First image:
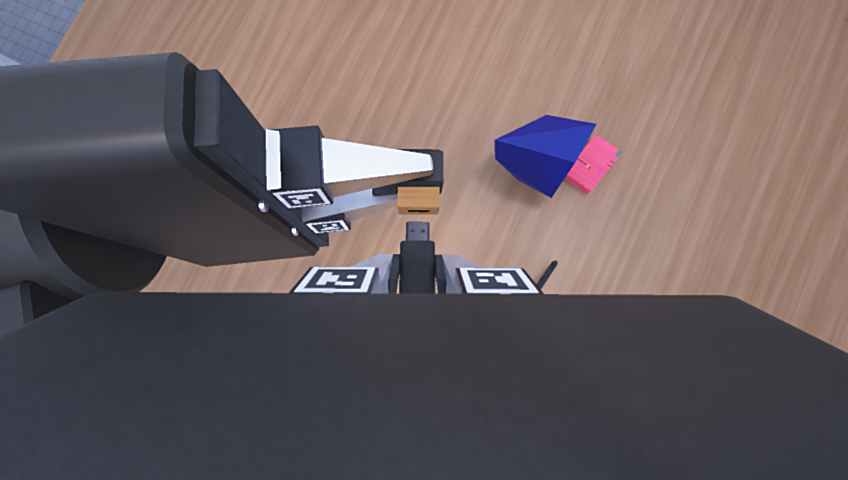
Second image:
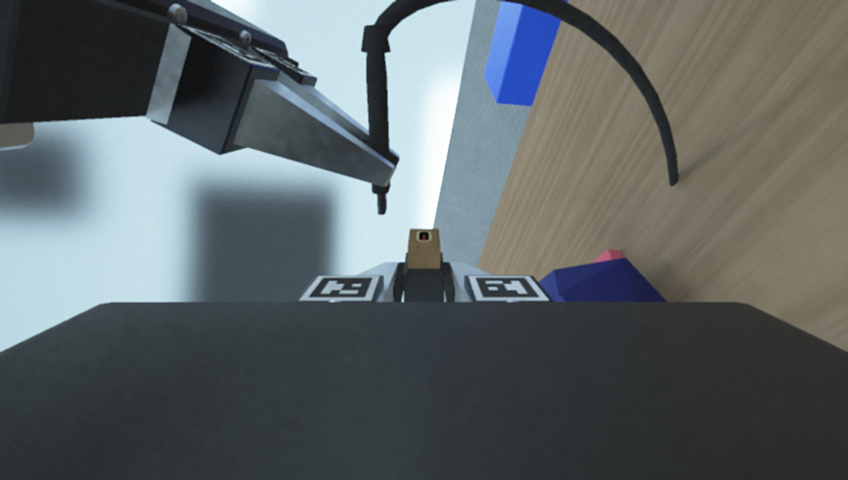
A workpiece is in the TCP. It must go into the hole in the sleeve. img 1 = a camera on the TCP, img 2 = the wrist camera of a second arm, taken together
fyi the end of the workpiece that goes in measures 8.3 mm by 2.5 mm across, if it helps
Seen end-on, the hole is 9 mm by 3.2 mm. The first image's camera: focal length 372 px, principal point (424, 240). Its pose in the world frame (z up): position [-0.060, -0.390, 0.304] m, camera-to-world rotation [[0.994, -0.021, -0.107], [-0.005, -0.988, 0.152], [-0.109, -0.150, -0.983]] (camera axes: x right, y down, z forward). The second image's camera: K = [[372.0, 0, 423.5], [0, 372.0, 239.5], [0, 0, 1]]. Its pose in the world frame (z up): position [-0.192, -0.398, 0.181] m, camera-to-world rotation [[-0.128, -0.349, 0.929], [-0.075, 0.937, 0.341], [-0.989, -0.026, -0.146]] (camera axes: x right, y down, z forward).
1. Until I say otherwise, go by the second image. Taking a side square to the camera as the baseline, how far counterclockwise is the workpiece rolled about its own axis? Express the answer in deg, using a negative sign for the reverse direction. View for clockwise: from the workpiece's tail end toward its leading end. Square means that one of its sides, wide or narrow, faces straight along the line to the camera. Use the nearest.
-6
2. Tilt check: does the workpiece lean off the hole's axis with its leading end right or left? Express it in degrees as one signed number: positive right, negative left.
0
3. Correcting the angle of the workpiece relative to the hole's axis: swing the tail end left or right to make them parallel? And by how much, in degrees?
0°
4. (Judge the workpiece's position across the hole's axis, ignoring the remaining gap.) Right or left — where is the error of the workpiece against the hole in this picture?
Left
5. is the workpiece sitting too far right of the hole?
no
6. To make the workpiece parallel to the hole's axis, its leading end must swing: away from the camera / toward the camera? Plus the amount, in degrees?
0°
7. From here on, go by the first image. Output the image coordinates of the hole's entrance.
(418, 211)
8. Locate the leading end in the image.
(417, 222)
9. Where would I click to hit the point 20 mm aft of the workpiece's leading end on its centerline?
(417, 279)
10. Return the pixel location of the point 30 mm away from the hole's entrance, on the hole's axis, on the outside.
(418, 287)
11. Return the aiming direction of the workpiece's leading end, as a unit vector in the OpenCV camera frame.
[0.00, -0.97, 0.23]
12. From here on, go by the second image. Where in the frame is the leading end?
(382, 211)
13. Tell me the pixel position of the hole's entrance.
(424, 236)
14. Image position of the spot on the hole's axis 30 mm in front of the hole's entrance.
(424, 141)
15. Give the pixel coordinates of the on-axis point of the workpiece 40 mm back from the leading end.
(376, 74)
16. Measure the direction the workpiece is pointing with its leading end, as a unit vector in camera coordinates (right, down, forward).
[0.00, 0.94, 0.35]
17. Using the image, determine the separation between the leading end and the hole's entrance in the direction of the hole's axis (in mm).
8 mm
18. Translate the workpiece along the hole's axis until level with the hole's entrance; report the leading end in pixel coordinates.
(383, 236)
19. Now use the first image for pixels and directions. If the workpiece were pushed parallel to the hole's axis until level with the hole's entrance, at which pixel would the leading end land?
(417, 199)
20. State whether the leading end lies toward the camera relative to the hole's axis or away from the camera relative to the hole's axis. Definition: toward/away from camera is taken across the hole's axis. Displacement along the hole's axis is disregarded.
Toward
